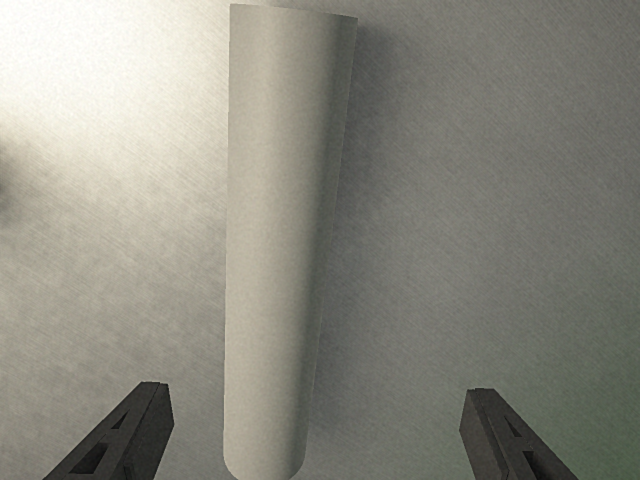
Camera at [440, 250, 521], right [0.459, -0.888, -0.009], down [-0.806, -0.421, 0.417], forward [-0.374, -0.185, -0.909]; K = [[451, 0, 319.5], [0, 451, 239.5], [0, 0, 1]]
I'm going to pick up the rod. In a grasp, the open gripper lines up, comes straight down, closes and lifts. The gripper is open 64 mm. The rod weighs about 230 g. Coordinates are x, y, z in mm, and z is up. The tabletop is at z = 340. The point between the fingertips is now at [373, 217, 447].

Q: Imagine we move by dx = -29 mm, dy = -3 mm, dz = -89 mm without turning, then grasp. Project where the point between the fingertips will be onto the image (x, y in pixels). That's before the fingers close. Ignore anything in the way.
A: [295, 296]

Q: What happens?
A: It's held firmly, and lifts cleanly.

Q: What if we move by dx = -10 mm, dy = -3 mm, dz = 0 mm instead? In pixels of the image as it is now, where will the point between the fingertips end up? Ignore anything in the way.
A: [307, 439]
